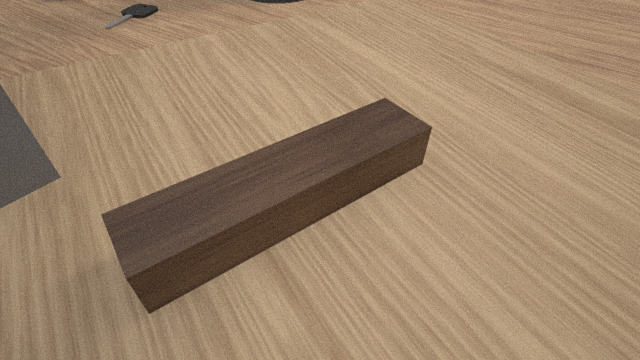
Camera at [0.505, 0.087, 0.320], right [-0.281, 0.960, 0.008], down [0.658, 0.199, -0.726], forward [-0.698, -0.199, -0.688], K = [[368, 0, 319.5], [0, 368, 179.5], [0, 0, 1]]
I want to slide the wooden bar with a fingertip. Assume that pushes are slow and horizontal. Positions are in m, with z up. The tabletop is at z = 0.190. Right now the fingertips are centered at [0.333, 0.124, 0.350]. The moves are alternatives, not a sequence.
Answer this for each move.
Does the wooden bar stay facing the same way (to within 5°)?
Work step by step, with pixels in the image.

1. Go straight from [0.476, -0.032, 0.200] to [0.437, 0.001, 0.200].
Center of mass: [290, 184]
Path: [11, 310] to [160, 244]
The line of the push goes through the center of mass.
That leaves almost no lever to turn it.
Answer: Yes.

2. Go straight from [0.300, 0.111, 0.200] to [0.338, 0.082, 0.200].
Center of mass: [290, 184]
Path: [453, 109] to [396, 137]
The line of the push goes through the center of mass.
That leaves almost no lever to turn it.
Answer: Yes.
